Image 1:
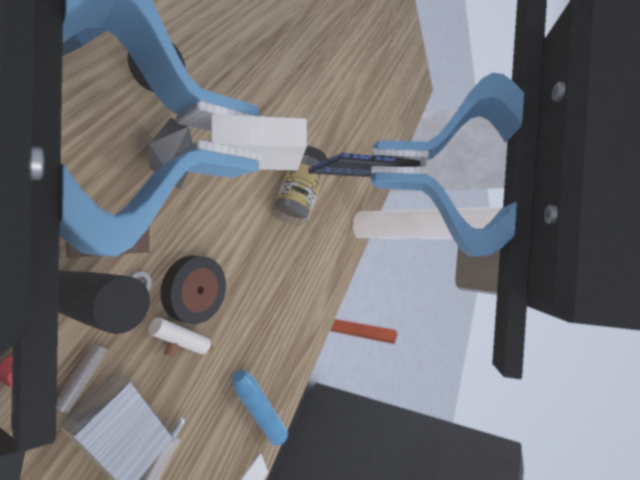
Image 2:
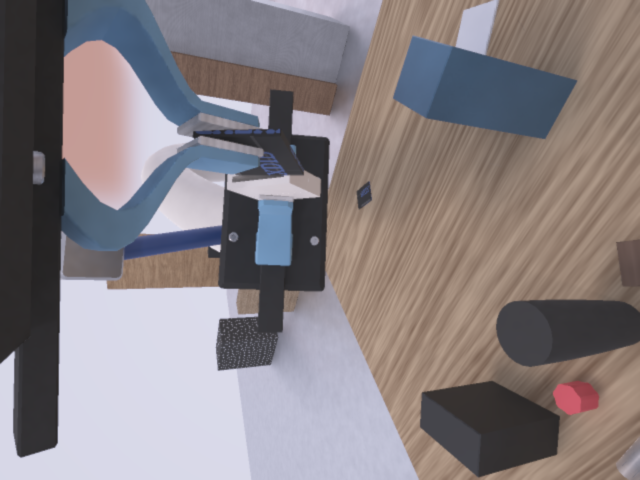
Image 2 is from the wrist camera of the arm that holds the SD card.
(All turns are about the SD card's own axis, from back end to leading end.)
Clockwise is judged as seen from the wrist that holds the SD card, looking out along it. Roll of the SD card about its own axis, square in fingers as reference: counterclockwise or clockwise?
clockwise
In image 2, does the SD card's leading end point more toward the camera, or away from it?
away
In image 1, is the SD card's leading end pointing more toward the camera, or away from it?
toward
